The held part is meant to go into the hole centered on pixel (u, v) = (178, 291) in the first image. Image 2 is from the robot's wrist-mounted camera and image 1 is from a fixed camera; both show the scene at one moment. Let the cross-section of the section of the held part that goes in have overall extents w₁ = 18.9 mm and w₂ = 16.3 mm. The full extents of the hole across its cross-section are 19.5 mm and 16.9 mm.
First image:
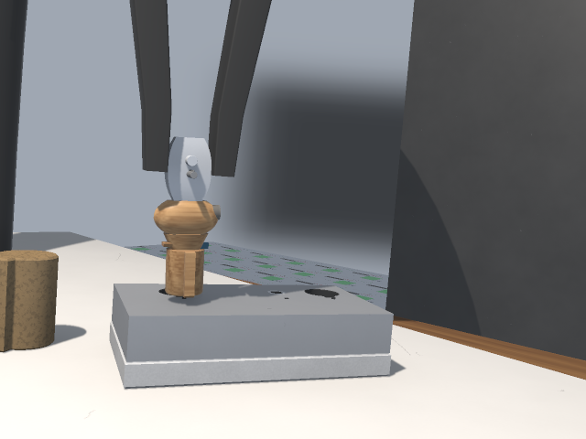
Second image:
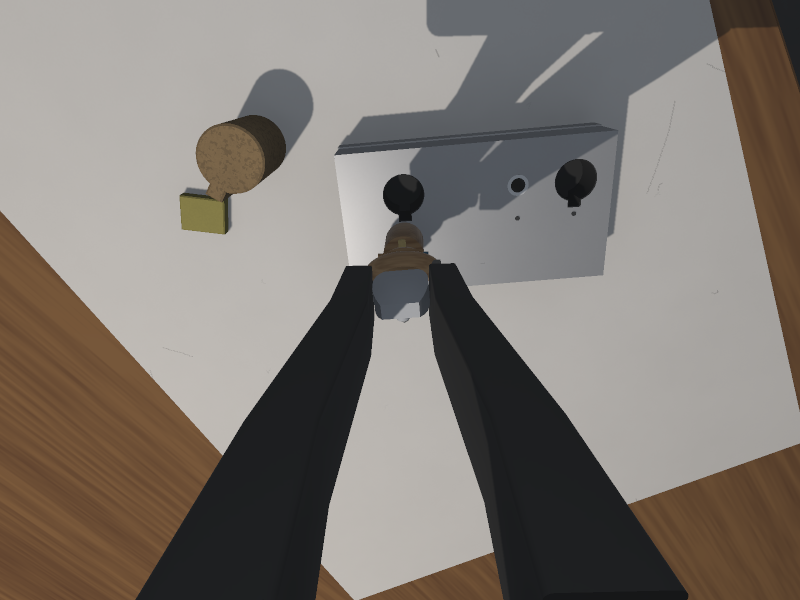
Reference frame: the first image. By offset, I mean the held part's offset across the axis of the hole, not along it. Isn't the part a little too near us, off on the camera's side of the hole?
Yes
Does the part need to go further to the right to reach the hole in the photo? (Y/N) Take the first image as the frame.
N
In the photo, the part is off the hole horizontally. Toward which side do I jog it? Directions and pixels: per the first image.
The left side
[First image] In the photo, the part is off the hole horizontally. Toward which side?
The right side
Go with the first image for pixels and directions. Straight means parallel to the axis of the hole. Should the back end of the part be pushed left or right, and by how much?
Right, 1.9°
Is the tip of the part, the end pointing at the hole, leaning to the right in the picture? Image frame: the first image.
Yes
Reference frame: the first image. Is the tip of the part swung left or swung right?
It's swung right.
